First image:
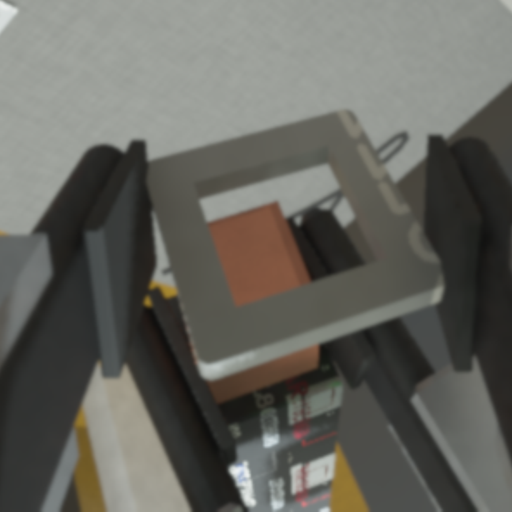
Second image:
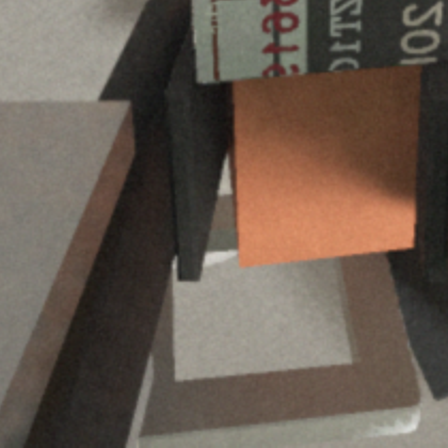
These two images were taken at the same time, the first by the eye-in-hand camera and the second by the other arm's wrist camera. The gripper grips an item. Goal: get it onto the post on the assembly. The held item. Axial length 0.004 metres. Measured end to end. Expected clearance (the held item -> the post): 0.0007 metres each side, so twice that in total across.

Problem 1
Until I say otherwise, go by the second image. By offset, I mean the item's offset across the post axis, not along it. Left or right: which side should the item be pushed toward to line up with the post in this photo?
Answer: right

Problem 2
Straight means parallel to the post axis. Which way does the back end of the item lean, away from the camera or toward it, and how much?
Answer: Away from the camera, 4 degrees.

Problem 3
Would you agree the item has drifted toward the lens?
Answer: Yes

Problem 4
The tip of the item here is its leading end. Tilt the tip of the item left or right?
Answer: Left
